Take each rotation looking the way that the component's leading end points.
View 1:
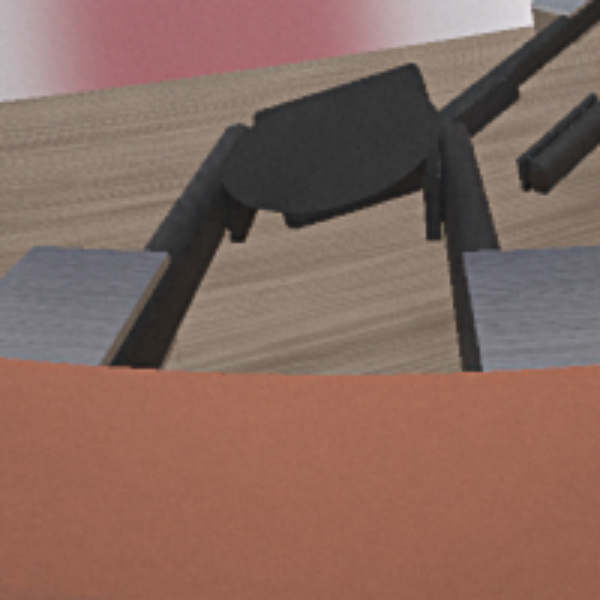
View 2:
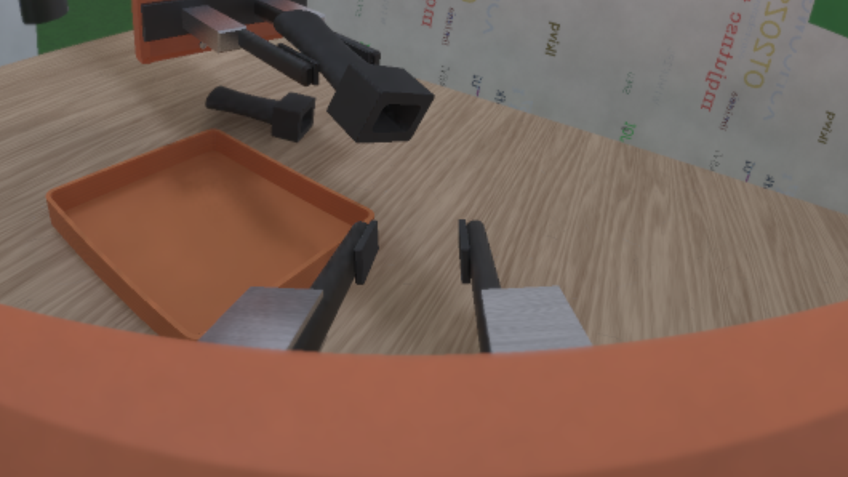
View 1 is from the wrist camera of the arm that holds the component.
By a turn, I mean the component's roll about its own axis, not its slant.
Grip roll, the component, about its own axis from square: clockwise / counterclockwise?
counterclockwise

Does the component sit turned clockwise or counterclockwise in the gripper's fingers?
counterclockwise
